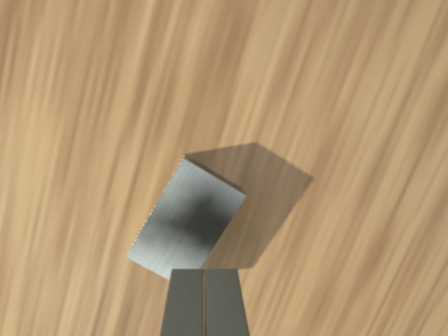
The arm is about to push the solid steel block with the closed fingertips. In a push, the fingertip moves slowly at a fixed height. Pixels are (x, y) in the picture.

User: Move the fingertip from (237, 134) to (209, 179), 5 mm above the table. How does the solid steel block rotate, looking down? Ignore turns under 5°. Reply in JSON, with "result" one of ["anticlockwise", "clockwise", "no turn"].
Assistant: {"result": "no turn"}

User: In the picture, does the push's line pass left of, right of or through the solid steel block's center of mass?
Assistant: Through it

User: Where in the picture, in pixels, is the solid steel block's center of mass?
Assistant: (185, 221)

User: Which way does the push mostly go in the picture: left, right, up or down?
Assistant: down
